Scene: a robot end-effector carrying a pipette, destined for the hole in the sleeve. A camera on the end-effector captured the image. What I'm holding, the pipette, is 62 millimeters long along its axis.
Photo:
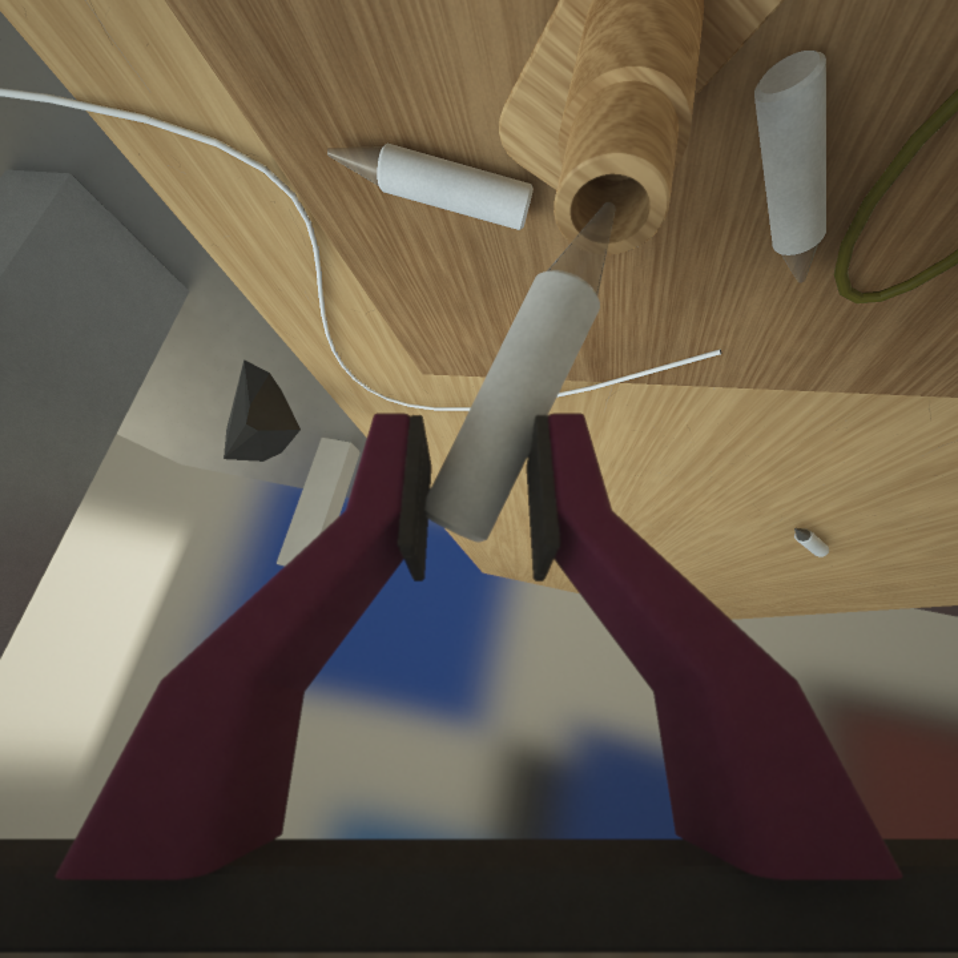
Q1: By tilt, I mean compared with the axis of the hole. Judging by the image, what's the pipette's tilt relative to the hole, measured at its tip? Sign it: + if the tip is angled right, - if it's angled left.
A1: 15.4°
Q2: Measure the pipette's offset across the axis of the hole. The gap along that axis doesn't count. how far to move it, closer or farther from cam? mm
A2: farther, 1.3 mm
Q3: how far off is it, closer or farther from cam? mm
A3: closer, 1.3 mm
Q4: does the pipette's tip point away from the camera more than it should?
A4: no
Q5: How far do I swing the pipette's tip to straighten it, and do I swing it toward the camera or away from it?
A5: 12.2°, away from the camera
